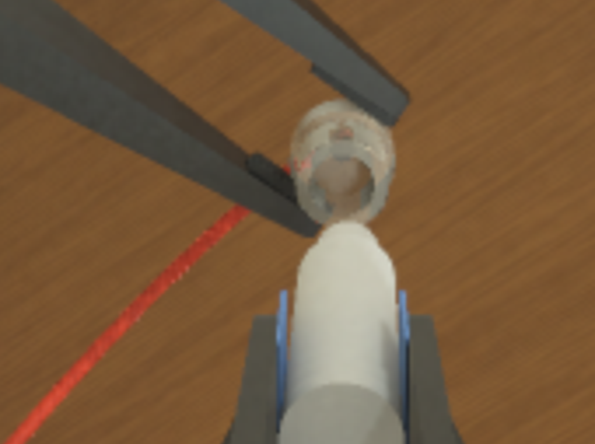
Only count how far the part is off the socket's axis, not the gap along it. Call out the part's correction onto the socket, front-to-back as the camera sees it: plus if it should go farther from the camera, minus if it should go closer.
-4.9 mm
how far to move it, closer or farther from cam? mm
closer, 4.9 mm
